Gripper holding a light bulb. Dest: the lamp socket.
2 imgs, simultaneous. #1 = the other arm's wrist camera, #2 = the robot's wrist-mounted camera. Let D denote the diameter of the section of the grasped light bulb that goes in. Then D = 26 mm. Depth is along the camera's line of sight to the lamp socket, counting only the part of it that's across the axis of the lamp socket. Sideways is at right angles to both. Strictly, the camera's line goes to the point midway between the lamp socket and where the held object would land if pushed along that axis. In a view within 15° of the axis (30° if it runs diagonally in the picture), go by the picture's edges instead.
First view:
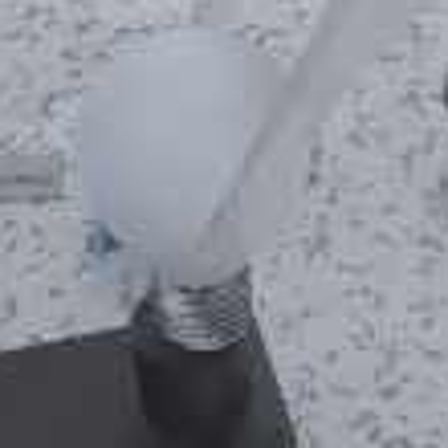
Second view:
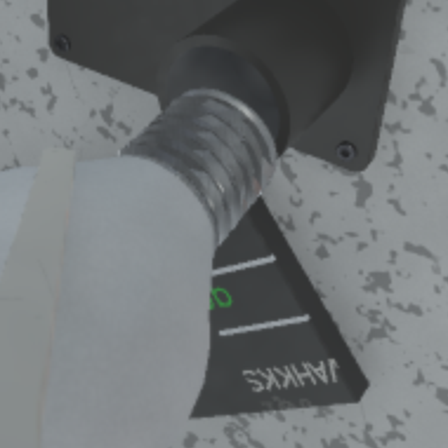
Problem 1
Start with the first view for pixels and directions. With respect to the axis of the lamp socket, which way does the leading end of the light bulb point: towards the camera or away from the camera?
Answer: away
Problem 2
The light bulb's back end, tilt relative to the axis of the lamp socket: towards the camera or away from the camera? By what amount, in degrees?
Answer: towards, 5°
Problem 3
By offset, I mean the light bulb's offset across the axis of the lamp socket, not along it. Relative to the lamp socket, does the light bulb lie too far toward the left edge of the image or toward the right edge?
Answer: It lies too far toward the right edge.
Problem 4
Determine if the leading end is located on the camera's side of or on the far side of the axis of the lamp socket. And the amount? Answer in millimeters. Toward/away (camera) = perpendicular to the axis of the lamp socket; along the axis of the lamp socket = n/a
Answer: camera's side, 3.4 mm
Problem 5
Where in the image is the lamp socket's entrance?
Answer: (187, 320)
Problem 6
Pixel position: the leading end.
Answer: (203, 314)
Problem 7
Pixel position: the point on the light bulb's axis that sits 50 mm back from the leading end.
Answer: (195, 174)
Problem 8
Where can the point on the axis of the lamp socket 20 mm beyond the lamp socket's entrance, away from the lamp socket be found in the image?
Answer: (180, 266)
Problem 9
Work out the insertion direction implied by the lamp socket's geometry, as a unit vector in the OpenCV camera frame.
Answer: [0.04, 0.71, 0.70]
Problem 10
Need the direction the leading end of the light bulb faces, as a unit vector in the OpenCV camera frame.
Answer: [0.01, 0.66, 0.76]
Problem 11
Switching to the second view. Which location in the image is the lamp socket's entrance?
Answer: (220, 106)
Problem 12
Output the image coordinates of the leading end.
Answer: (222, 140)
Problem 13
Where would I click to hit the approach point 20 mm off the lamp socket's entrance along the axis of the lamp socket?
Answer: (167, 151)
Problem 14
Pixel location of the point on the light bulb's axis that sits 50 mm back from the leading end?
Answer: (71, 301)
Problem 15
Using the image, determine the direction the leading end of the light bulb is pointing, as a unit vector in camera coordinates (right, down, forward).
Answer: [0.51, -0.49, 0.70]
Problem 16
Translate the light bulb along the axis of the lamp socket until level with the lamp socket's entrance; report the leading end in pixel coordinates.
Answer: (236, 128)
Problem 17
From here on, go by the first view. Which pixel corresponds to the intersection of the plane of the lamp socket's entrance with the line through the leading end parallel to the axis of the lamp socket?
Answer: (205, 328)
